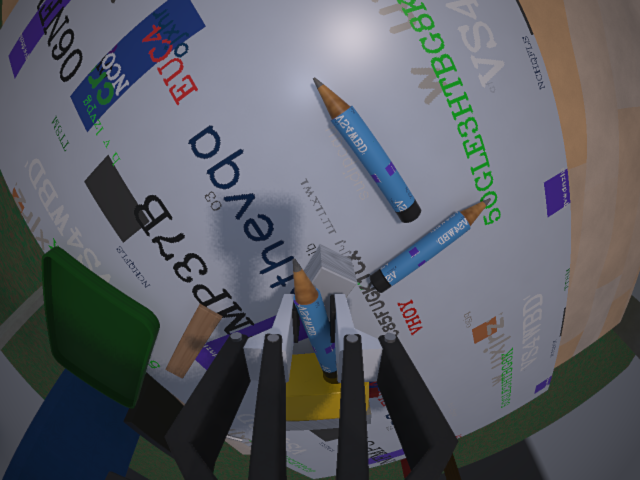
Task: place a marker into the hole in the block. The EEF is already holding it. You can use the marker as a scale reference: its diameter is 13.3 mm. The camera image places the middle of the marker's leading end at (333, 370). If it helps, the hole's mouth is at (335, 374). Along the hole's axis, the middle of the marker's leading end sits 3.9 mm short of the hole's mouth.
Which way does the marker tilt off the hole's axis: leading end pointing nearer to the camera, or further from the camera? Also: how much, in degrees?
5.9° further
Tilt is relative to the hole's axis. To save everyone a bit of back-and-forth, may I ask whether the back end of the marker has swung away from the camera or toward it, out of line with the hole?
Toward
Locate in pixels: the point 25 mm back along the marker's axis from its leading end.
(325, 348)
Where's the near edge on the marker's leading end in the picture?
(334, 377)
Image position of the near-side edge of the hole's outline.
(336, 384)
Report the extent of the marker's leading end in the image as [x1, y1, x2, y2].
[325, 363, 342, 377]
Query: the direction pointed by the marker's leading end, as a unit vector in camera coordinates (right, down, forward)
[0.22, 0.83, 0.51]
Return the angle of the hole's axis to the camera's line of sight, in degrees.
37.2
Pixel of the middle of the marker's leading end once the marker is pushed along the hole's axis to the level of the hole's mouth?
(334, 374)
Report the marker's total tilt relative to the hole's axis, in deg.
9.1
